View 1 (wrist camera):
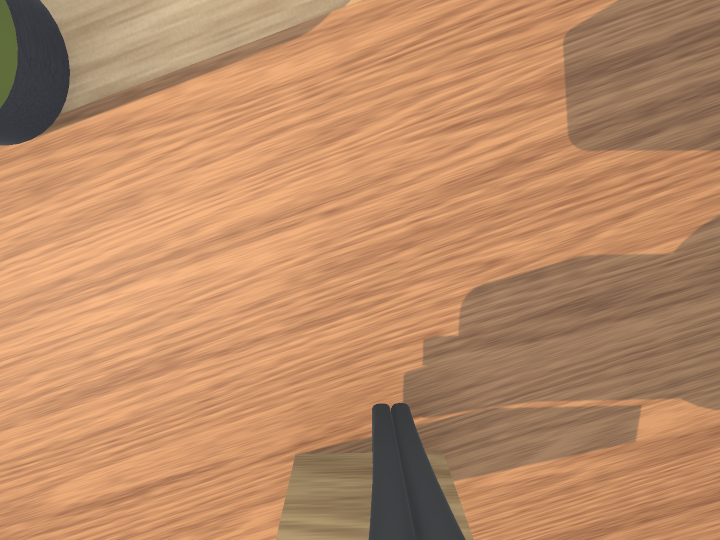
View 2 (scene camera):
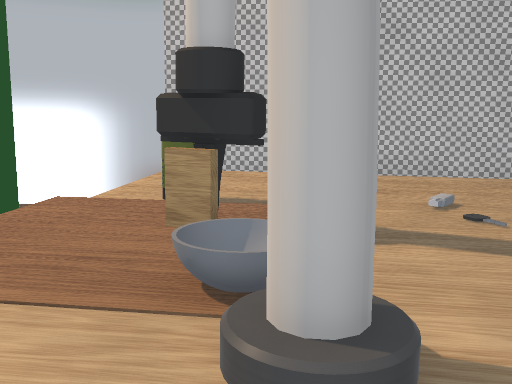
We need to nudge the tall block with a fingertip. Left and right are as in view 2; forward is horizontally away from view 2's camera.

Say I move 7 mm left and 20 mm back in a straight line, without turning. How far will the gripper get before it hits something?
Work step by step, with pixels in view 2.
Path of the gripper's tip: [210, 211] to [201, 215]
Height above the table: 12 mm to 12 mm
After 4 mm, a finger hits the tall block at [207, 148].
Answer: About 4 mm
